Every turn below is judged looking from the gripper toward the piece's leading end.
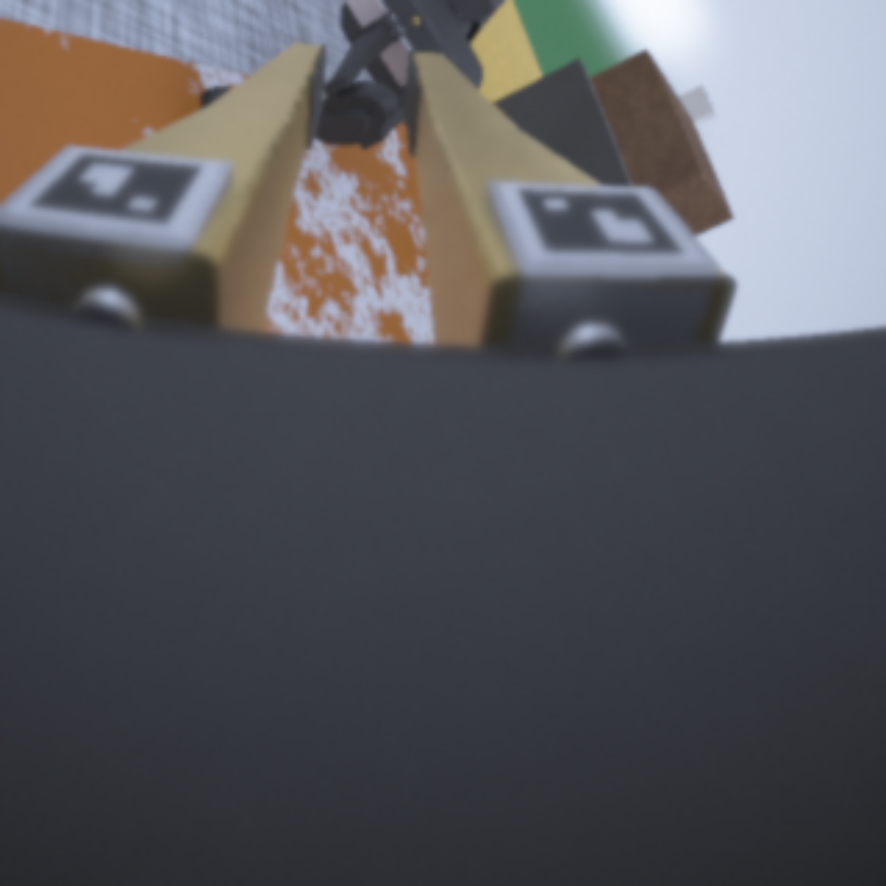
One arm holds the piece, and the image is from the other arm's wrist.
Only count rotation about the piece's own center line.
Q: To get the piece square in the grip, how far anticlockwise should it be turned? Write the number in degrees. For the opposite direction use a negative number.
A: -15
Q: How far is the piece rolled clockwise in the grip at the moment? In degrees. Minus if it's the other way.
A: -15
